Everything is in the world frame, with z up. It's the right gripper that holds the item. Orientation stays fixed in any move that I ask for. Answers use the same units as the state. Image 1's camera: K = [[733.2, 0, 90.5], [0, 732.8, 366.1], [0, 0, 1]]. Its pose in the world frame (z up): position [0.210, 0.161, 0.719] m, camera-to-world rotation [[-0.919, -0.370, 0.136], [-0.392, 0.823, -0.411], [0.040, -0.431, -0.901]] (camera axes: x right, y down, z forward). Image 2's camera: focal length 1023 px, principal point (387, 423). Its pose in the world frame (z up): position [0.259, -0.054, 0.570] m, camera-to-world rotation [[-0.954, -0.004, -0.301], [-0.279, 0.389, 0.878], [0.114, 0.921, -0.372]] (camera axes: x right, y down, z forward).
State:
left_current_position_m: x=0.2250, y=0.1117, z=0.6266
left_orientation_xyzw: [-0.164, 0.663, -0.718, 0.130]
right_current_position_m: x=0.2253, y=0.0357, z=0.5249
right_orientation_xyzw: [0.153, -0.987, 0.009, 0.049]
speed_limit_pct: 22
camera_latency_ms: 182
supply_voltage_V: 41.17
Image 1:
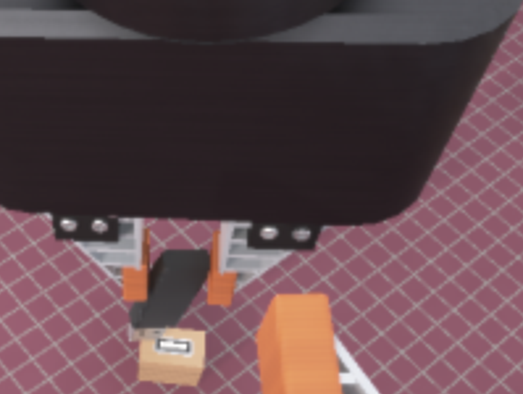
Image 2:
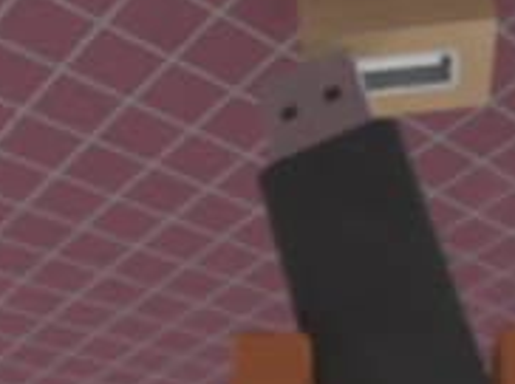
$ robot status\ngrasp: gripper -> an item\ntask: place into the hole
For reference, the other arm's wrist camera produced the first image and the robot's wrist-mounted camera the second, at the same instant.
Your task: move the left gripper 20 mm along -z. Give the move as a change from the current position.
x=0.0000, y=0.0000, z=-0.0200

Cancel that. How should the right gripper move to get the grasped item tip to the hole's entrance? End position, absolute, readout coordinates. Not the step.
x=0.2139, y=0.0349, z=0.5236
